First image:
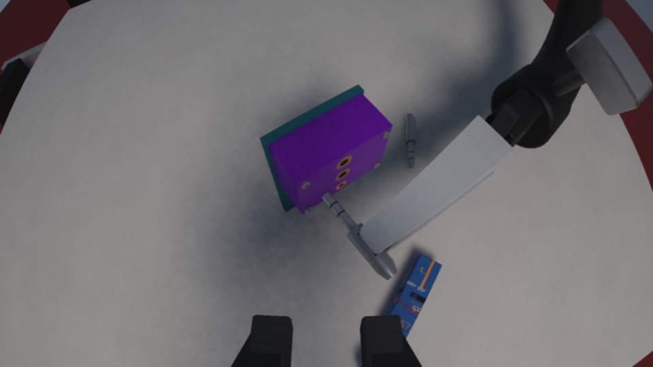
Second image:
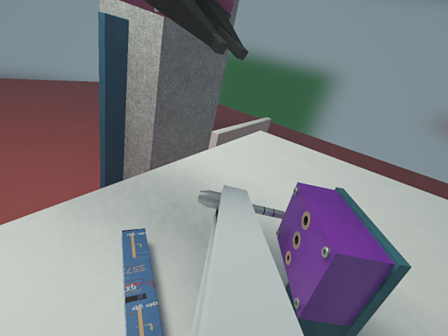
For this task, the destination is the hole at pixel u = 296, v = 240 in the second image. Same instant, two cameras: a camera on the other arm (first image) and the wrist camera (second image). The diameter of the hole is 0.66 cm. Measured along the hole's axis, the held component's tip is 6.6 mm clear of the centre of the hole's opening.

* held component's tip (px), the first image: (325, 194)
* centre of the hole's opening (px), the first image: (342, 174)
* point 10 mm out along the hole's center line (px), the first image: (351, 185)
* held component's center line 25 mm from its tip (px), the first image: (349, 223)
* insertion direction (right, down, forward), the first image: [-0.58, -0.75, 0.33]
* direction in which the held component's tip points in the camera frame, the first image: [-0.60, -0.71, 0.37]
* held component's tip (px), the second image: (284, 215)
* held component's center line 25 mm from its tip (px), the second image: (253, 208)
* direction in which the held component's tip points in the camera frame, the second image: [0.97, 0.23, 0.12]
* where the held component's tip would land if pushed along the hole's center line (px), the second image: (292, 217)
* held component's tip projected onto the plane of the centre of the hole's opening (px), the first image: (319, 186)
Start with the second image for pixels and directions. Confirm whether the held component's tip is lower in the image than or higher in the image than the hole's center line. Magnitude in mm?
16 mm higher
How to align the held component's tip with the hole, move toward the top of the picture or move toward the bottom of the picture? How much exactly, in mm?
16 mm down
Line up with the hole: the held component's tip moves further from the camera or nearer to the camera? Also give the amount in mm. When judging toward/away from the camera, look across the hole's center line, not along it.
12 mm nearer
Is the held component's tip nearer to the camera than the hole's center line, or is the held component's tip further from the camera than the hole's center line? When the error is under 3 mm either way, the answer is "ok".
further
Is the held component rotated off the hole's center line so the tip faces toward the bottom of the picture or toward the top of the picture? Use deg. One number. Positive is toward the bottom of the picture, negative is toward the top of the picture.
1
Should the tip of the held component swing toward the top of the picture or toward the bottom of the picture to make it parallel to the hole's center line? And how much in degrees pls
1° up
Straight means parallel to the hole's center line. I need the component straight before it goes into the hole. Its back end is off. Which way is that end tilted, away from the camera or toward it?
Toward the camera.
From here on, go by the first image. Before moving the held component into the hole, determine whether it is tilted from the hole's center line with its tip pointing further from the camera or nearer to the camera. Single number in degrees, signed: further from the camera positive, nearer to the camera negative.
2
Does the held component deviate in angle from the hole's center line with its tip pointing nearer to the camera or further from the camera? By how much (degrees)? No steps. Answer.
2° further
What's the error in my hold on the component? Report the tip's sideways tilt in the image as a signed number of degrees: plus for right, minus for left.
-2°
